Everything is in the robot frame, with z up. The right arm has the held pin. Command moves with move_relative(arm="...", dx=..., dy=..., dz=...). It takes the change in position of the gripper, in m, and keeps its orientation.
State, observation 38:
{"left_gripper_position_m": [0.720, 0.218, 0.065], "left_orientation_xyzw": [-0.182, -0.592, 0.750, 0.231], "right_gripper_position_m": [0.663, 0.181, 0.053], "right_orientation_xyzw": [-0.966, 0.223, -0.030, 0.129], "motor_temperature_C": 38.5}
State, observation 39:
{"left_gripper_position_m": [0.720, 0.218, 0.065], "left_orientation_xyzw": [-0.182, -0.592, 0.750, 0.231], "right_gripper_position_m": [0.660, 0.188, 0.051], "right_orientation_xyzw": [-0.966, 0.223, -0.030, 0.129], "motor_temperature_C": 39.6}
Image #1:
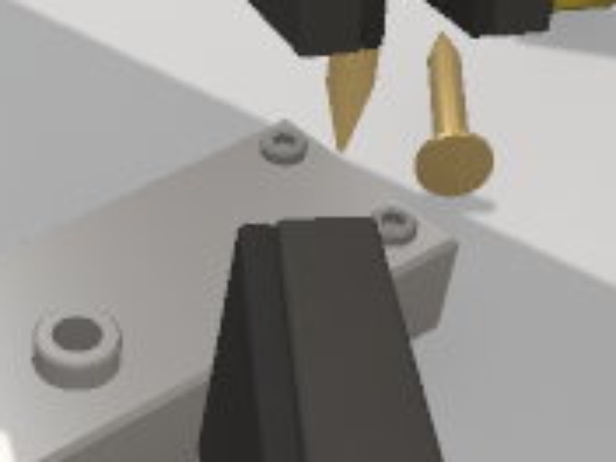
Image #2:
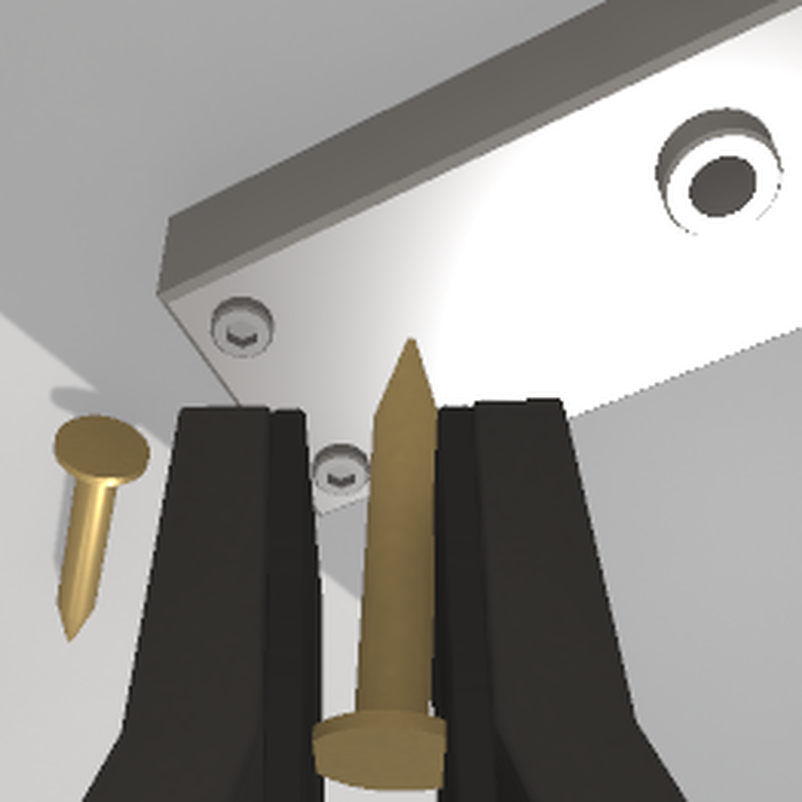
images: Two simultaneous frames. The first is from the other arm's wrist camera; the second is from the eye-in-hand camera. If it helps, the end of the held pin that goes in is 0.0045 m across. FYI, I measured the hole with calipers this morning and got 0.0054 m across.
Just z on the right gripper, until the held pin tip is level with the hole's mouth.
move_relative(arm="right", dx=0.000, dy=0.000, dz=-0.020)

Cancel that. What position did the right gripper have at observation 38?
[0.663, 0.181, 0.053]

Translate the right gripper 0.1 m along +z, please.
move_relative(arm="right", dx=0.000, dy=0.000, dz=0.100)
